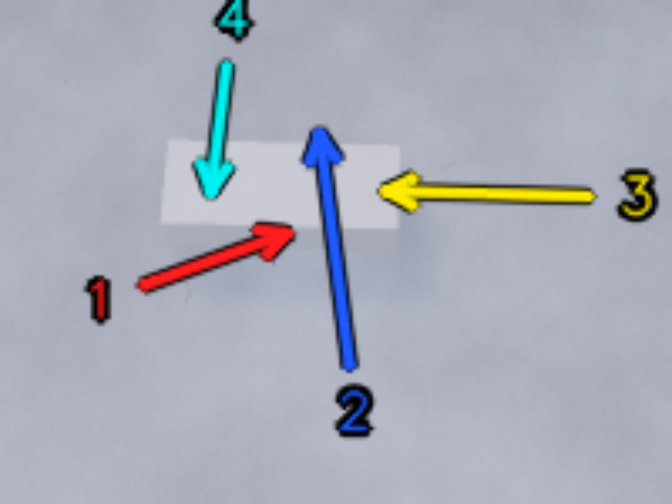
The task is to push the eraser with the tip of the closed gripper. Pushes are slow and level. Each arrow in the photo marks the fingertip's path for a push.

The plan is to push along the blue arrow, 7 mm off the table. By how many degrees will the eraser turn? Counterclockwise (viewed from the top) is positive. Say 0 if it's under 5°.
59
